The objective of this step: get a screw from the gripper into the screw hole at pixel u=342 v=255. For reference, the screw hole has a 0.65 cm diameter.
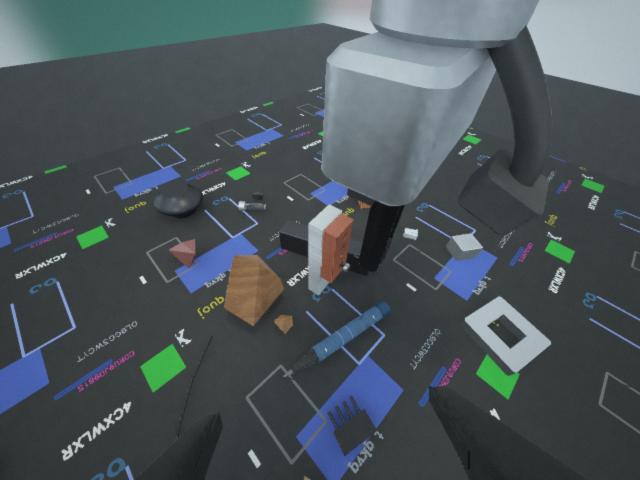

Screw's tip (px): (355, 254)
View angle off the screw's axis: 74°
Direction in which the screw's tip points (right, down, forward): [-0.80, -0.42, 0.42]
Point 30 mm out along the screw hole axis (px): (367, 270)
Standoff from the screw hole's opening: 12.5 mm
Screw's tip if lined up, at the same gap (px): (352, 261)
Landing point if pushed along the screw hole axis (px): (345, 248)

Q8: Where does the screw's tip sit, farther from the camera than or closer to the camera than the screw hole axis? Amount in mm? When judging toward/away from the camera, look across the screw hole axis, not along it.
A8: Can't tell exactly from this view: somewhere between 18.0 mm closer and 1.0 mm closer. A closer look or another angle would help.

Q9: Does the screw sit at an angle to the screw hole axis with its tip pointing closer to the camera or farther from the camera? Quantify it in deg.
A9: Can't tell exactly from this view: somewhere between 10° closer and 40° farther. I'd look again from closer, or from another side.

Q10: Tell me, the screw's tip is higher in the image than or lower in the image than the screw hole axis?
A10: Higher

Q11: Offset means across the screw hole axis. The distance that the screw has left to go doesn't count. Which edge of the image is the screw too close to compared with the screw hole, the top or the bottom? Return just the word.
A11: top

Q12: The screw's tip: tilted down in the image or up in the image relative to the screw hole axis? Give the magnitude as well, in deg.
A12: Can't tell exactly from this view: somewhere between 34° up and 16° down. I'd look again from closer, or from another side.
